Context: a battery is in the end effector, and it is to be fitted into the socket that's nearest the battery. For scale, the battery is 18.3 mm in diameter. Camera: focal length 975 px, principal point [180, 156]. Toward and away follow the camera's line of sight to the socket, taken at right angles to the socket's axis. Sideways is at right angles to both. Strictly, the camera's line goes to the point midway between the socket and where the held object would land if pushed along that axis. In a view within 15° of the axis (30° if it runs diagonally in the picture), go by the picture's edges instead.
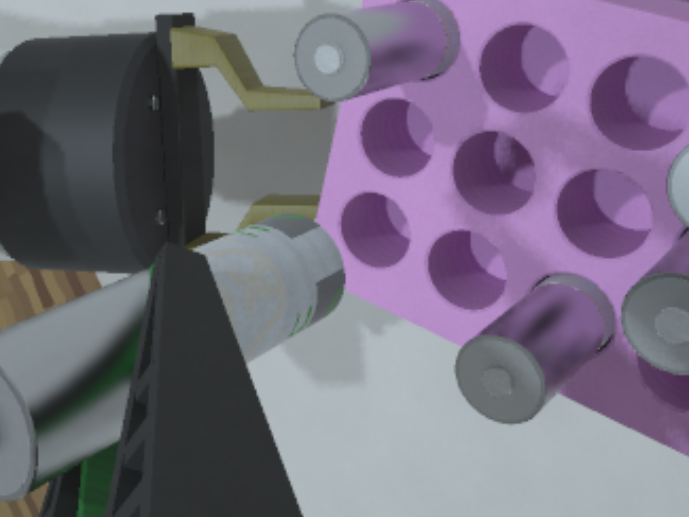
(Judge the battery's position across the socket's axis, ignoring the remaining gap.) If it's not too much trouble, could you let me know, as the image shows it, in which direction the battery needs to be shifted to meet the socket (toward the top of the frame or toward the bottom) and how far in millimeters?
Toward the bottom of the frame, 1.1 mm
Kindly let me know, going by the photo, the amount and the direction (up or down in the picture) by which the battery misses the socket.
Up, 1.1 mm
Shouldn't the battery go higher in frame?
No
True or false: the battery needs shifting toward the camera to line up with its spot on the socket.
False
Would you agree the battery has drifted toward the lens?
Yes
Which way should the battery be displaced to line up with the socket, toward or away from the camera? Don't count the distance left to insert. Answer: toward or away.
away
